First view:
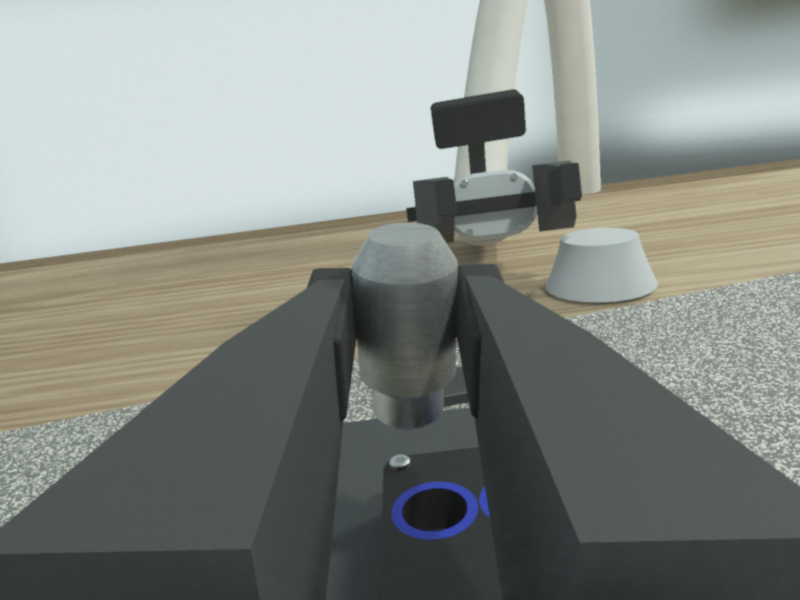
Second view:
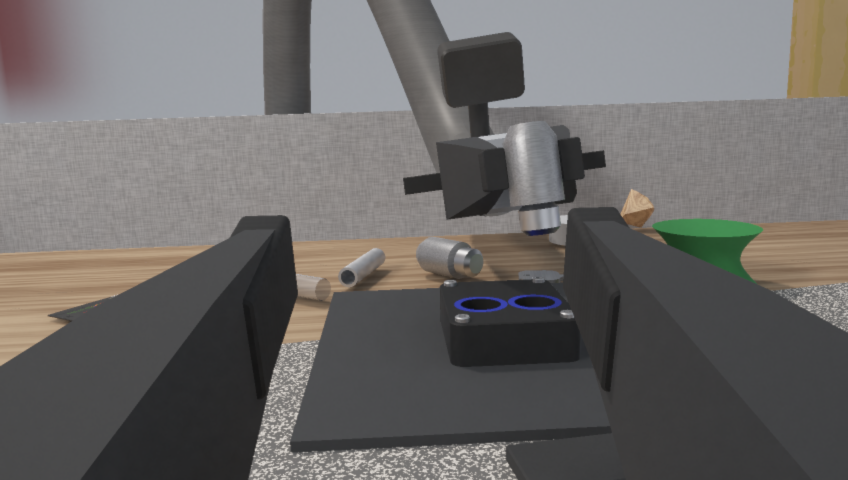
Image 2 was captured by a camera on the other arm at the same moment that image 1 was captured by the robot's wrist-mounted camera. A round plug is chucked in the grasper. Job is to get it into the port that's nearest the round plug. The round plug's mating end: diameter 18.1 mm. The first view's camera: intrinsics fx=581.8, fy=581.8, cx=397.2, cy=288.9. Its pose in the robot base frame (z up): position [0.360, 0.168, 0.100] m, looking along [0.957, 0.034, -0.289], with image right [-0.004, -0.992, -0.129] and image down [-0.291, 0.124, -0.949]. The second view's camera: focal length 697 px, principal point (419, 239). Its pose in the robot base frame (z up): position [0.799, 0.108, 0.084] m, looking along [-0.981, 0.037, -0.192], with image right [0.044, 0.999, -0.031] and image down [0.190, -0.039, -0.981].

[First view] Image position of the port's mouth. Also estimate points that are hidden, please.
(434, 508)

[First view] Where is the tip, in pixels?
(408, 414)

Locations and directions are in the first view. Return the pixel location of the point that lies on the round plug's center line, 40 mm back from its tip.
(404, 272)

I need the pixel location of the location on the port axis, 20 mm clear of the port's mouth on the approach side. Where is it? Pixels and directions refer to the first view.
(426, 445)

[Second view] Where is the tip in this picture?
(541, 233)

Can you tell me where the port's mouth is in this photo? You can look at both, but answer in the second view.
(534, 301)

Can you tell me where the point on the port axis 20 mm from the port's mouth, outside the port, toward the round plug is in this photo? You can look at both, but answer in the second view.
(534, 258)

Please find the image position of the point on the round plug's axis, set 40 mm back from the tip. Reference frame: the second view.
(530, 144)

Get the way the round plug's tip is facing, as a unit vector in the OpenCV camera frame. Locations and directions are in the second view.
[0.14, 0.99, 0.06]

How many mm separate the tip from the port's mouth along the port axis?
31 mm

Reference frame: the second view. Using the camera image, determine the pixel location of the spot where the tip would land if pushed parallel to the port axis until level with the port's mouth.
(541, 300)

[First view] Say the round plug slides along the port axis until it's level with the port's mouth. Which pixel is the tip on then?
(422, 515)

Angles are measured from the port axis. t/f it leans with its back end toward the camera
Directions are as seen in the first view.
true

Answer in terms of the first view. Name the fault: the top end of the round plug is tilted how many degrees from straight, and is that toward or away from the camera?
8.1 degrees toward the camera

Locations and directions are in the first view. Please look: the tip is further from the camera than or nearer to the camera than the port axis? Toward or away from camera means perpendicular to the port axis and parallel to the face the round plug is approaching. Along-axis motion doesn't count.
Nearer

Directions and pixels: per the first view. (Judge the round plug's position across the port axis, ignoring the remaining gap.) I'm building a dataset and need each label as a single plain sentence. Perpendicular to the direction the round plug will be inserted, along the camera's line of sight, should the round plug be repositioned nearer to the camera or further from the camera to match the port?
It should be repositioned further from the camera.

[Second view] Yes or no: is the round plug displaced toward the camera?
No
